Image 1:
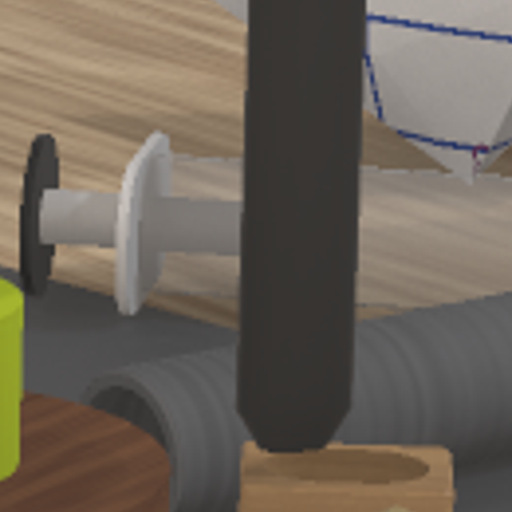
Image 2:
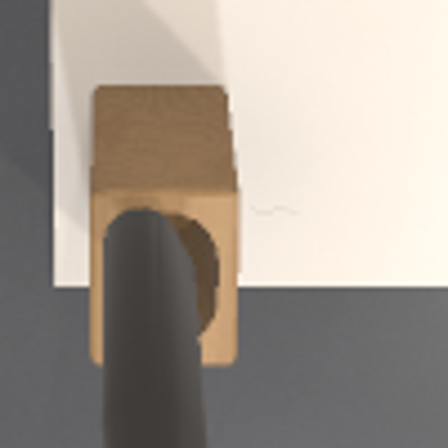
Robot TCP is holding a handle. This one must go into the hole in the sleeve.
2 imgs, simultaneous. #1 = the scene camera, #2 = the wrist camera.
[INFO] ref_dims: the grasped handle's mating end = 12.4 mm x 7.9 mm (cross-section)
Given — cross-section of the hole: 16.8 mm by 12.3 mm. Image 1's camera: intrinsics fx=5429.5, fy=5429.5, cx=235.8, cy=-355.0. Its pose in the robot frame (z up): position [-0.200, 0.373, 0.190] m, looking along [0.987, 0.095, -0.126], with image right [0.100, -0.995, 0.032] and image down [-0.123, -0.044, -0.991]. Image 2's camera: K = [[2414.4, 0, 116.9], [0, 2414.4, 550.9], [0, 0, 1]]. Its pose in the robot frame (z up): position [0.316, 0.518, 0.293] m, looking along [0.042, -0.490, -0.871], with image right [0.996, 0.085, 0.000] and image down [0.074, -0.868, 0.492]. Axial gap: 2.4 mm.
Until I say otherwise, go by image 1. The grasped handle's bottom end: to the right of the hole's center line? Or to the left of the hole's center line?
left

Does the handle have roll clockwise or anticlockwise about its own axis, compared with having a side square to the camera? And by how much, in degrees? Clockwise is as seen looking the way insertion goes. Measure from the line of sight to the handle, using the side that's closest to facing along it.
anticlockwise, 29°

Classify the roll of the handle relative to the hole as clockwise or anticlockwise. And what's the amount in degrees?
anticlockwise, 29°

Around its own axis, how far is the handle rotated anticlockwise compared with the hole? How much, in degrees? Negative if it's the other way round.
29

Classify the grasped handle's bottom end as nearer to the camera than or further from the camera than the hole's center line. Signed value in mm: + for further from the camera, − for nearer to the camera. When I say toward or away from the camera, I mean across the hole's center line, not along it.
-1.8

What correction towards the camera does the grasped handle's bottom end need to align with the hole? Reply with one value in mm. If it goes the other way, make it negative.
-1.8
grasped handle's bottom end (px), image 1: (292, 445)
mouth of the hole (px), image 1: (346, 465)
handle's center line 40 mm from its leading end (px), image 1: (305, 53)
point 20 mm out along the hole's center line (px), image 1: (353, 271)
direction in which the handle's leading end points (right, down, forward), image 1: [-0.03, 0.99, 0.13]
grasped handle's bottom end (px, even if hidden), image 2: (149, 243)
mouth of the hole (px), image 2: (164, 281)
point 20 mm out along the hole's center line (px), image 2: (167, 355)
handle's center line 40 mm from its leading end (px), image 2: (154, 400)
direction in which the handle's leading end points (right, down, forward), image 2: [0.00, -0.49, 0.87]
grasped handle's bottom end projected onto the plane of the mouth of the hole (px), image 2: (149, 235)
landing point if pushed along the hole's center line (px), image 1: (291, 468)

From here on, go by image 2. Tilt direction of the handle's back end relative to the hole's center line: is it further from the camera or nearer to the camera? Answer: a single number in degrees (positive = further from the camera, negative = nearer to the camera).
0
